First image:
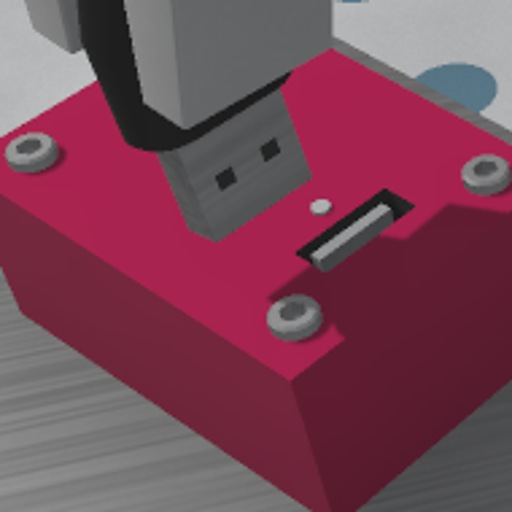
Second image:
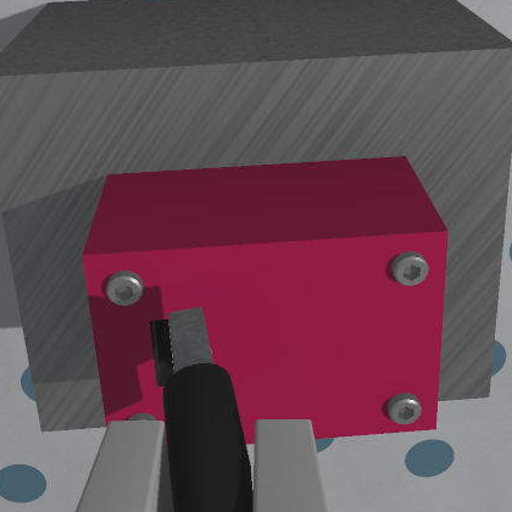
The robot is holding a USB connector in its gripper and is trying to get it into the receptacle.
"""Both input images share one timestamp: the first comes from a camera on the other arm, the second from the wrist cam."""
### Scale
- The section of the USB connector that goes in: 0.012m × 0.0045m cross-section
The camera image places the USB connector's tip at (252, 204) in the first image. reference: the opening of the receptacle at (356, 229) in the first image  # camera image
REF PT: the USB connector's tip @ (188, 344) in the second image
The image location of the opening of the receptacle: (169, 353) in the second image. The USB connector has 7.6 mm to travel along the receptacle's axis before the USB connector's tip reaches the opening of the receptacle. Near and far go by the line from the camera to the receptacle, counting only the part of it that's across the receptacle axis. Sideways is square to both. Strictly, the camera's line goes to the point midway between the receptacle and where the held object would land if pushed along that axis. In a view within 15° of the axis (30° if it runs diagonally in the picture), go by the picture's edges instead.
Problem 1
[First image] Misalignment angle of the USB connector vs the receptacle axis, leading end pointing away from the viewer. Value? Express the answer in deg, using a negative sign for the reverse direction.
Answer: -8.0
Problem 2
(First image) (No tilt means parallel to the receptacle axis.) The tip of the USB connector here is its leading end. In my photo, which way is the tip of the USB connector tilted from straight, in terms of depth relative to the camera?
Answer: Toward the camera
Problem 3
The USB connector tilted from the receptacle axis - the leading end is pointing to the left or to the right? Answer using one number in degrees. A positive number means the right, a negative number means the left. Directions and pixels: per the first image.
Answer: 4.0
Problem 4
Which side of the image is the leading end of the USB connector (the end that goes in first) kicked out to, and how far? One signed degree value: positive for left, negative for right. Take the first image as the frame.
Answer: -4.0°
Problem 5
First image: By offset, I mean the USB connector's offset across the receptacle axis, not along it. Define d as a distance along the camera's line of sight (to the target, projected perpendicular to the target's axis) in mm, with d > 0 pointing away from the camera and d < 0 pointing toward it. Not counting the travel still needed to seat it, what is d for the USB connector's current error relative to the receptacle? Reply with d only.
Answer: -1.1
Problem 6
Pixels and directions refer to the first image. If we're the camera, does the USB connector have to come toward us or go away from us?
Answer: away from us
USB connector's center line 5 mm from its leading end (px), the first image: (235, 163)
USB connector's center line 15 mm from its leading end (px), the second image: (203, 441)
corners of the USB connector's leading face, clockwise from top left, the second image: (167, 311), (202, 305), (207, 376), (174, 382)
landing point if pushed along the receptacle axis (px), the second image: (190, 306)
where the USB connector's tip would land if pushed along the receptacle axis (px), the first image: (268, 259)
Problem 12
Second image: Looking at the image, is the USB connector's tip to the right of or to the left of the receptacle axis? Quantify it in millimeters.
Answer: 2.5 mm right
